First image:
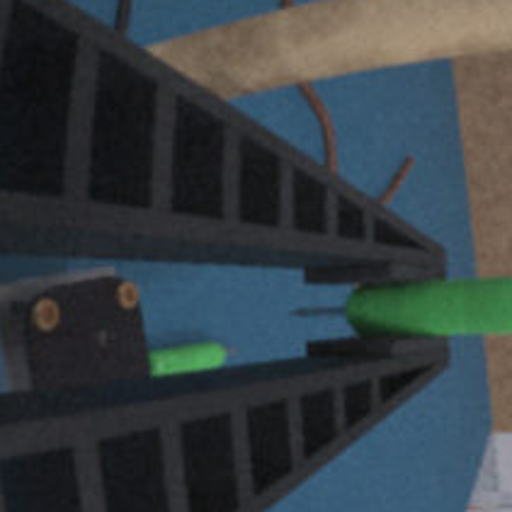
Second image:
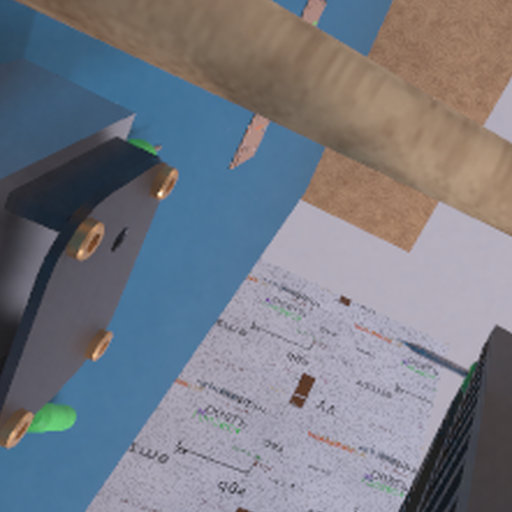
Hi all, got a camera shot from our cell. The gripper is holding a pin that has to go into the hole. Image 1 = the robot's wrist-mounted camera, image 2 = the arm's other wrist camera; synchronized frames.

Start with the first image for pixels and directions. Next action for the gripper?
Swing the pin's rear end 7° away from the camera, pivoting on its tip. Move the pin 4.8 mm down in the image and 1.3 mm away from the camera. Then guide it straight in.
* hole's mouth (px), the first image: [106, 339]
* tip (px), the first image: [289, 313]
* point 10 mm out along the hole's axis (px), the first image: [134, 339]
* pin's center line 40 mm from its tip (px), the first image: [487, 305]
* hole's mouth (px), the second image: [119, 239]
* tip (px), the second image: [403, 342]
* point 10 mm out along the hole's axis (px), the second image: [175, 264]
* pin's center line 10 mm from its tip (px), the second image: [448, 365]
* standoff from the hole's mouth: 53.4 mm
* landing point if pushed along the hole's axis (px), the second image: [127, 217]
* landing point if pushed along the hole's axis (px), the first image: [102, 319]
